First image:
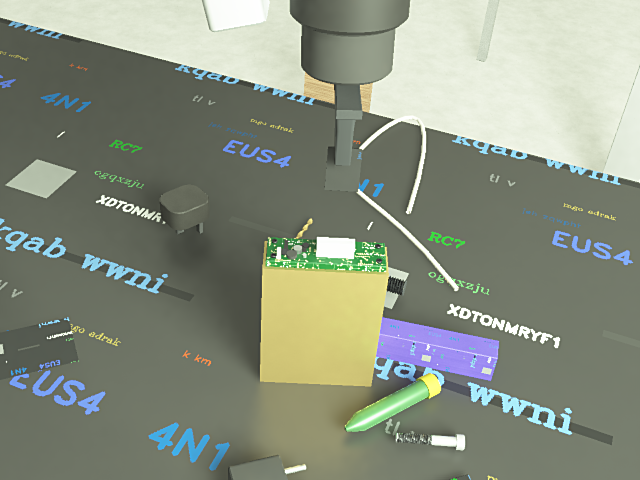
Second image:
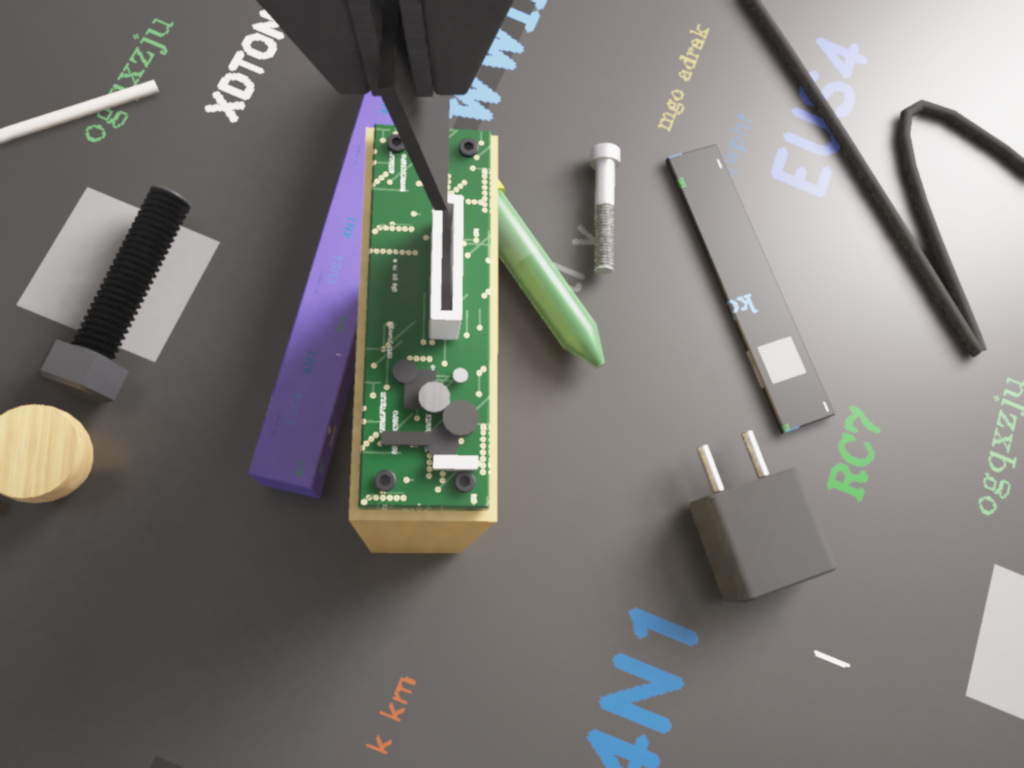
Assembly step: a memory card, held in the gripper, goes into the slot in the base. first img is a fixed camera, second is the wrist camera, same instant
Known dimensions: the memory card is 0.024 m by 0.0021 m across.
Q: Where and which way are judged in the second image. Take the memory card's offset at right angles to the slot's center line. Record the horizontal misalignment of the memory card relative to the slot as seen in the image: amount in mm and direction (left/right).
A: 3.0 mm left

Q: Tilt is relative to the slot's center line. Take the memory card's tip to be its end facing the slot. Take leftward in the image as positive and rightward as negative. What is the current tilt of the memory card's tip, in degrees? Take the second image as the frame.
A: -14°
